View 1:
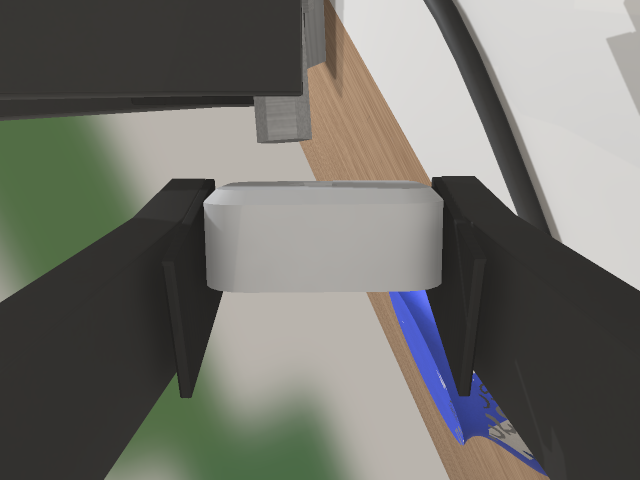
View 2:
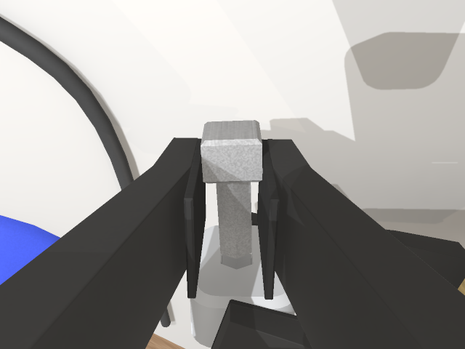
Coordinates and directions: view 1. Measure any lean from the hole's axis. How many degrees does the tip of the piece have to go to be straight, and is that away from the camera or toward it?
3°, away from the camera

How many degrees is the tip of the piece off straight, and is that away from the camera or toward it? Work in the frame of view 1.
3°, toward the camera

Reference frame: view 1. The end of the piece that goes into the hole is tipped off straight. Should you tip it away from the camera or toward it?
away

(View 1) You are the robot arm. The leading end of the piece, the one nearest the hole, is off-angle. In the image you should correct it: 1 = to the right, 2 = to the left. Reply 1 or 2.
2

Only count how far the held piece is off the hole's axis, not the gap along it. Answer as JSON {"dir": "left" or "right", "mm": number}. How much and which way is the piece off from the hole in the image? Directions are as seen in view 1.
{"dir": "left", "mm": 6}

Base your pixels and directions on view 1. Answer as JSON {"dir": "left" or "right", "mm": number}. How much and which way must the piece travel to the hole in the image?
{"dir": "right", "mm": 6}
